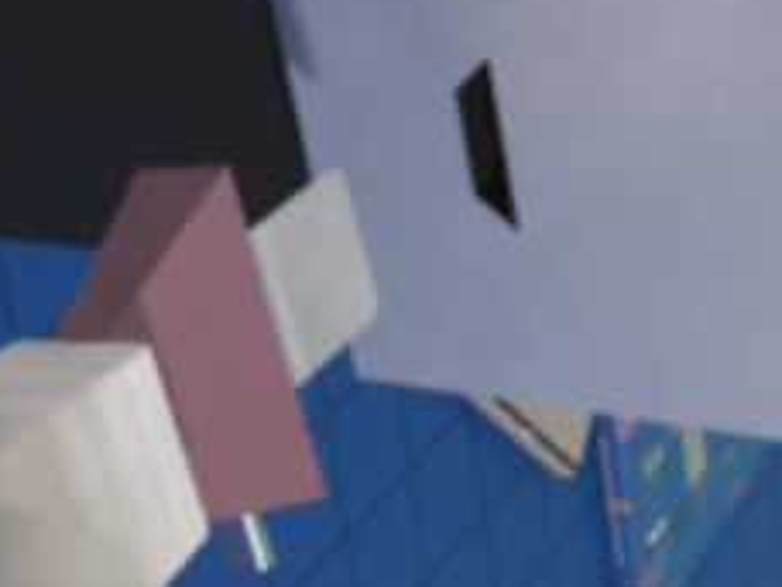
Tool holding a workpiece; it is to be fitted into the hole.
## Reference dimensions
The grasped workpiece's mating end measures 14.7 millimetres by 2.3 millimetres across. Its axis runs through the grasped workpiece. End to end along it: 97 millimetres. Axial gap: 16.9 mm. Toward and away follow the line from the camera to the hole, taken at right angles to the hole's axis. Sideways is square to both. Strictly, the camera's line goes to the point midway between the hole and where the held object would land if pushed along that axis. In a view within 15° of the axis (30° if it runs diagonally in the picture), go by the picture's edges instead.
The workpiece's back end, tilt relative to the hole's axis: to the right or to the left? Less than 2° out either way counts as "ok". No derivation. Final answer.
Left
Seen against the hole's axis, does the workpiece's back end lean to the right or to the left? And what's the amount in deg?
Left, 5°
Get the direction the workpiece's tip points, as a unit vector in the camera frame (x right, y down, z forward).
[0.63, -0.45, 0.63]
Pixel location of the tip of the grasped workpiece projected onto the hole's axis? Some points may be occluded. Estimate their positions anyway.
(400, 239)
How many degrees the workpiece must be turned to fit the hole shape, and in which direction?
8° clockwise
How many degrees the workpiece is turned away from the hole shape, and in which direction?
8° counterclockwise
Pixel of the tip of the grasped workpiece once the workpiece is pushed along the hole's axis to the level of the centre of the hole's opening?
(435, 144)
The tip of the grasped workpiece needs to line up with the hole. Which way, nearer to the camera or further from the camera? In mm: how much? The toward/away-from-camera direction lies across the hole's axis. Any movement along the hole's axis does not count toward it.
Nearer, 4 mm
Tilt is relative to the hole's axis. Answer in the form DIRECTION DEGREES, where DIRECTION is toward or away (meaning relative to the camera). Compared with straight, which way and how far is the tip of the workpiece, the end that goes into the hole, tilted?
away 2
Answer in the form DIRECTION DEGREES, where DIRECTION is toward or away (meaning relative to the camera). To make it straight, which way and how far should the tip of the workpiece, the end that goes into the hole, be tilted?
toward 2
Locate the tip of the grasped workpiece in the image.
(350, 237)
